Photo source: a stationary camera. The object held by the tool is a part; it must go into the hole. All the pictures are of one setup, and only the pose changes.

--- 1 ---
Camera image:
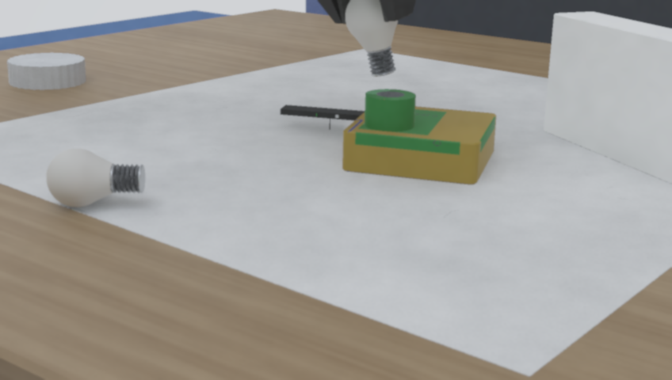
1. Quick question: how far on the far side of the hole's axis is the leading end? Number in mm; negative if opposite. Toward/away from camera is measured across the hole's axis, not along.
2

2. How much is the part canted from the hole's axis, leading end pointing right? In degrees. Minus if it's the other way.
14

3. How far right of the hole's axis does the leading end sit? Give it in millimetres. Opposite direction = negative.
-4

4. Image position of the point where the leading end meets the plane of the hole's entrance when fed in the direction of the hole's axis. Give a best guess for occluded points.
(382, 93)

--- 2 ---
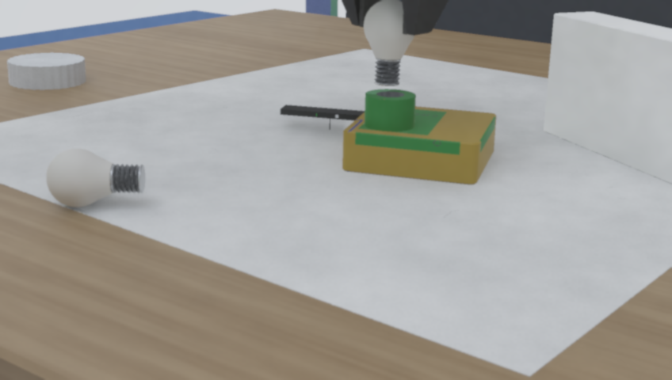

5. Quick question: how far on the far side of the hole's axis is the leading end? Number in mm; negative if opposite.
-1

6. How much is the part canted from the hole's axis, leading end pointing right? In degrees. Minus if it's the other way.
-1

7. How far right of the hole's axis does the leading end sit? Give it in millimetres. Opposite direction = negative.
-2

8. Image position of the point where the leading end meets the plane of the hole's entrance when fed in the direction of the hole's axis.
(386, 94)

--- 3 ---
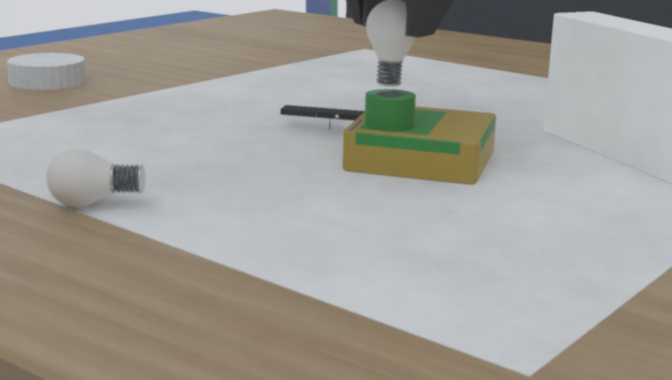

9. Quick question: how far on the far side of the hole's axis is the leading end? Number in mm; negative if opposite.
1

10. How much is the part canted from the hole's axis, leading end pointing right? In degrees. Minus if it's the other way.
-2

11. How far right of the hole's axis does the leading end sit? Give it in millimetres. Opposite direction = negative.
-1

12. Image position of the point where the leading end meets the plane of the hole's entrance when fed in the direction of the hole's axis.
(388, 93)

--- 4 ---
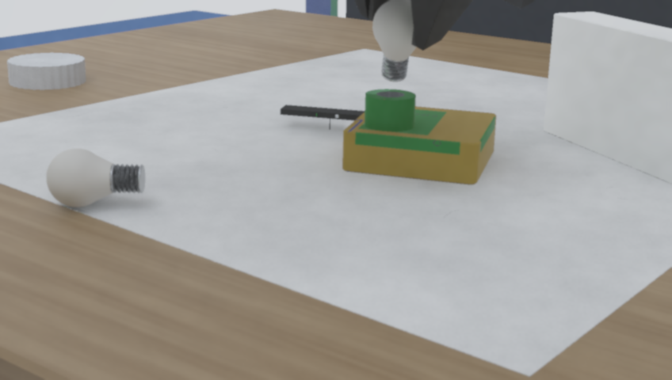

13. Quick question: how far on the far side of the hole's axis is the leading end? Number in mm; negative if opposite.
1

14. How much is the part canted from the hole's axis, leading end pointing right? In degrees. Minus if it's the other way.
-4

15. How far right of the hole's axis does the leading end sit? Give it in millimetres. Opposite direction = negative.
1

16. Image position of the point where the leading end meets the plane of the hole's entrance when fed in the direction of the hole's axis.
(393, 93)

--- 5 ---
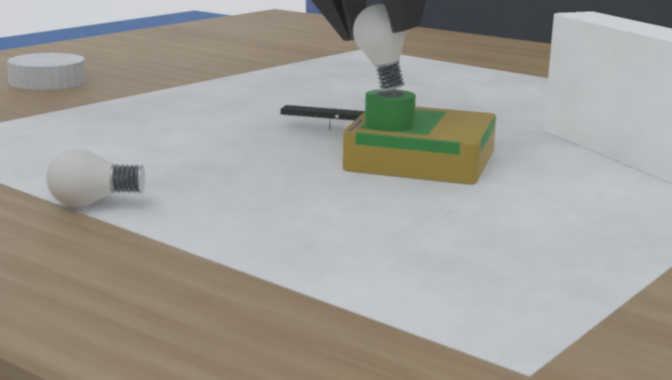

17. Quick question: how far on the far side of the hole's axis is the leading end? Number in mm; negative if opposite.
-3

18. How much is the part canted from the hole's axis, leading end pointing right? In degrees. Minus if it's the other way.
15

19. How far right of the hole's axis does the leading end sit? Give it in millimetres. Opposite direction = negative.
1

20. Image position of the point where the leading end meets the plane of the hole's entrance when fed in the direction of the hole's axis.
(392, 95)

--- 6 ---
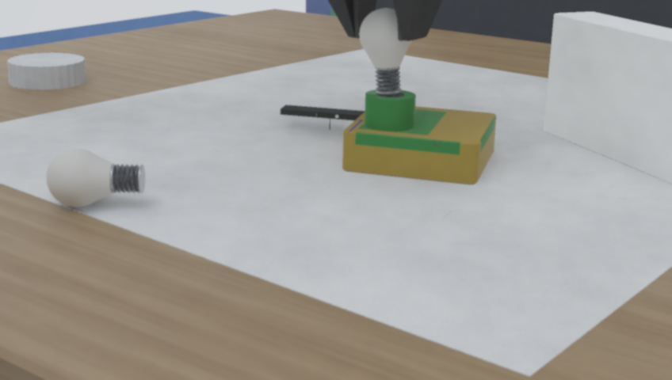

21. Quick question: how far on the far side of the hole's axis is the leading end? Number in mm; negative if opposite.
2

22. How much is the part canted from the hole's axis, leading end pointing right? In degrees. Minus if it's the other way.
5

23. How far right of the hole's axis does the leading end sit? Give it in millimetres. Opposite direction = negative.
-1

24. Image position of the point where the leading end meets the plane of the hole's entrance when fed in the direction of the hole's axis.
(388, 93)

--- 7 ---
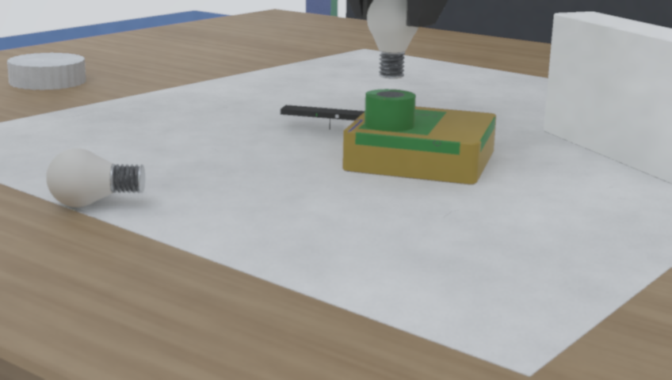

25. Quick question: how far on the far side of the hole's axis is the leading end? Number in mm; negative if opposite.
0

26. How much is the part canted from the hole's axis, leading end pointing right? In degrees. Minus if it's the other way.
0

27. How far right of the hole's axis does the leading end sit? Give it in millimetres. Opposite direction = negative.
0

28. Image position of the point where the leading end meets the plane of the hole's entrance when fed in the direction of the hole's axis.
(390, 94)
